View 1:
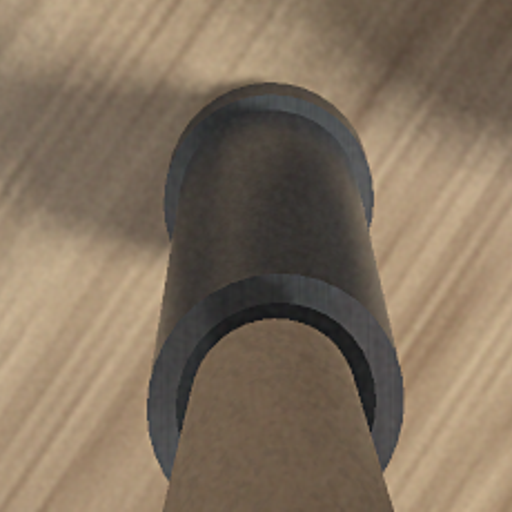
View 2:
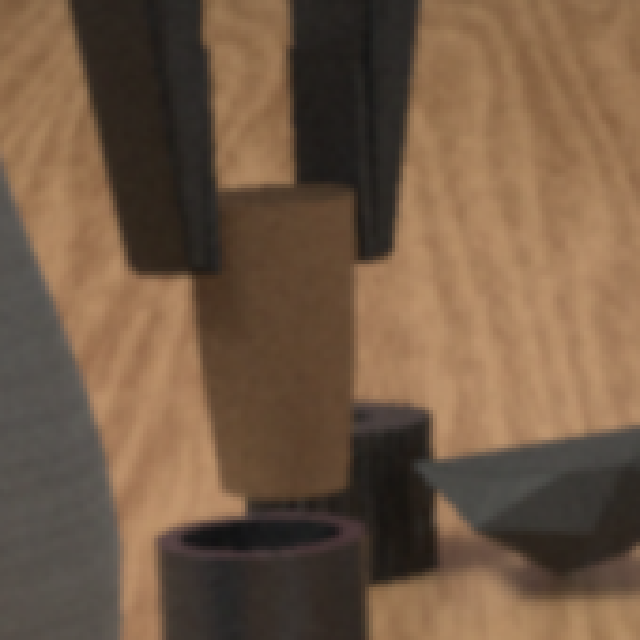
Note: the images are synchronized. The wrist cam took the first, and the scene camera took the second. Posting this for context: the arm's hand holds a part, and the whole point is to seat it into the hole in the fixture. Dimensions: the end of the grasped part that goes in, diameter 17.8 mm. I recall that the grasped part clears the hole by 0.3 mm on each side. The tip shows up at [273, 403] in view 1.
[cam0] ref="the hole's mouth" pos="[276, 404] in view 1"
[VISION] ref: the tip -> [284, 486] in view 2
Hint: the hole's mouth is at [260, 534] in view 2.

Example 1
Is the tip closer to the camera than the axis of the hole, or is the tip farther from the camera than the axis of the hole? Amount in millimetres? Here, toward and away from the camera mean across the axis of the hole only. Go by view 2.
Closer, 3.9 mm
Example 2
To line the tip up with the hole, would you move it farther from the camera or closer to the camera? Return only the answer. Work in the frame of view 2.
Farther
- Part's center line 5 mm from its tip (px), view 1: [275, 453]
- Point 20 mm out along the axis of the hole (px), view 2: [251, 359]
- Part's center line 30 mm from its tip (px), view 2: [270, 220]
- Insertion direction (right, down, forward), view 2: [0.05, 0.99, 0.09]
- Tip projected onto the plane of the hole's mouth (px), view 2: [287, 540]
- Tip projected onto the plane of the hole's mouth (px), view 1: [271, 350]
